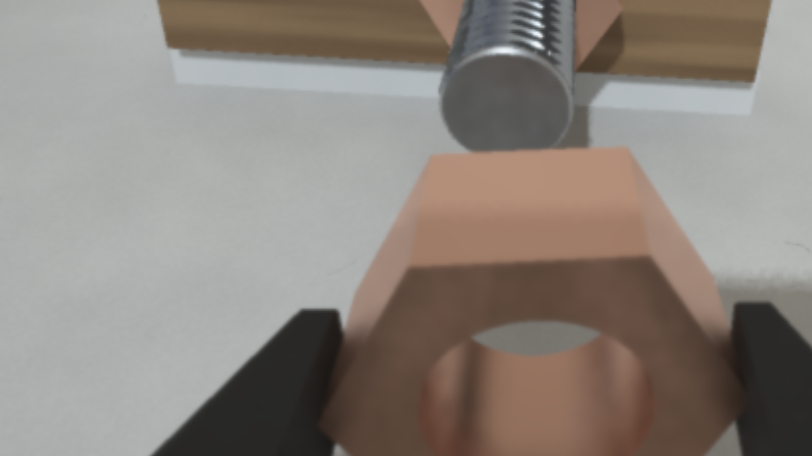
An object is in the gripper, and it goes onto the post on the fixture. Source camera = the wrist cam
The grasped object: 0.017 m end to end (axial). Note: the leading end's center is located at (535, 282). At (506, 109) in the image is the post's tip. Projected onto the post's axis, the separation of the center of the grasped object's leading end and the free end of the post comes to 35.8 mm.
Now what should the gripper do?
Tilt the object's tail end 2° left and 5° to the far side, pivoting on its leading end. Move the object 5.6 mm left and 1.9 mm to the far side. Then slide it straight on.

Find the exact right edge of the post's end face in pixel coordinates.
(569, 115)

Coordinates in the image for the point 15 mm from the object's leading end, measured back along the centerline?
(537, 394)

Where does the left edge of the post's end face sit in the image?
(442, 103)

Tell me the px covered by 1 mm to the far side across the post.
5.9

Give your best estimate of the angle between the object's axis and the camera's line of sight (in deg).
39°

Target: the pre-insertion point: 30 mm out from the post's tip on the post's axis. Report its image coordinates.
(486, 252)

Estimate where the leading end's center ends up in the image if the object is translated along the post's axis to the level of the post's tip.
(546, 102)

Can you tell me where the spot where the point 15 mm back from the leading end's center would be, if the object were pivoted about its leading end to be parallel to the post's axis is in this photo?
(528, 404)

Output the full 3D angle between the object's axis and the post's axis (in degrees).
5°
